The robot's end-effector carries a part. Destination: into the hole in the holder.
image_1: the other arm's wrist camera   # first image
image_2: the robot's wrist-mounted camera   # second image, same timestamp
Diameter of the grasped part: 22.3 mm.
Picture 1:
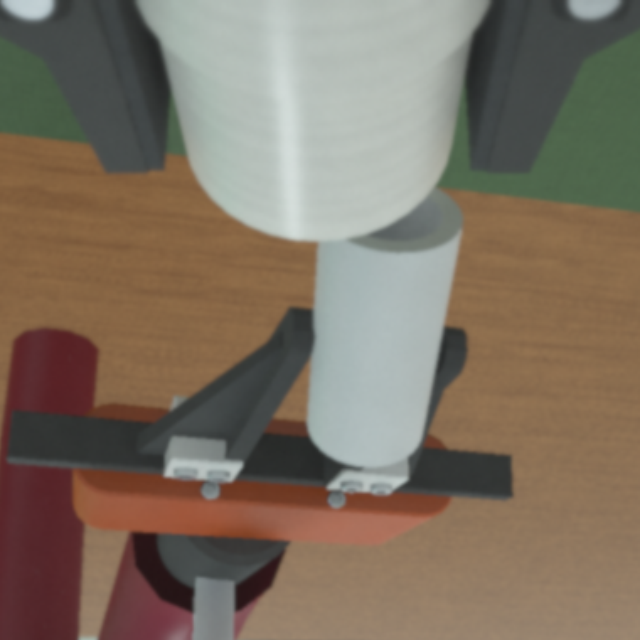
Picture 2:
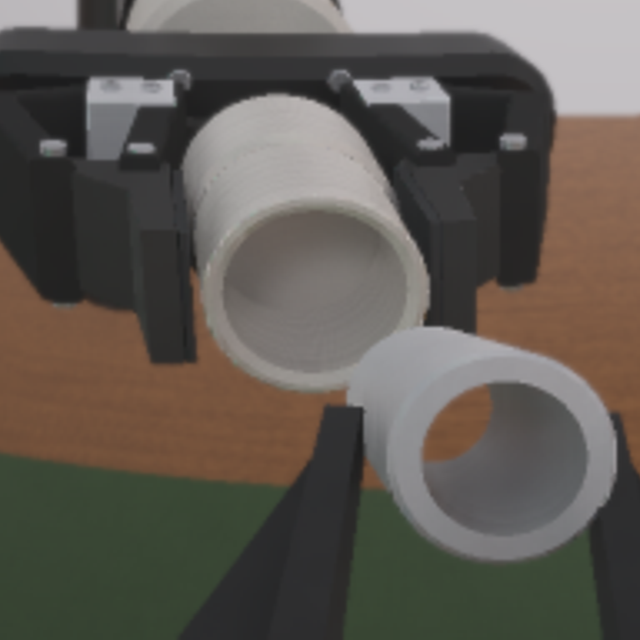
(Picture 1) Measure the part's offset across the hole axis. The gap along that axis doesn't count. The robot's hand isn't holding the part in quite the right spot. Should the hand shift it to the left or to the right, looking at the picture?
It should shift it to the left.
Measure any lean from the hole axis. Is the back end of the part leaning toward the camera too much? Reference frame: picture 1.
Yes
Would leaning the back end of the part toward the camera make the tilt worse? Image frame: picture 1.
Yes
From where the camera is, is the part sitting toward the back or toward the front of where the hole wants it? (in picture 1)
back
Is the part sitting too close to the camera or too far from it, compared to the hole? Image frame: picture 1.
Too far
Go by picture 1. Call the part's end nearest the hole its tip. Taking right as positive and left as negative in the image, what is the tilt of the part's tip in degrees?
2.9°
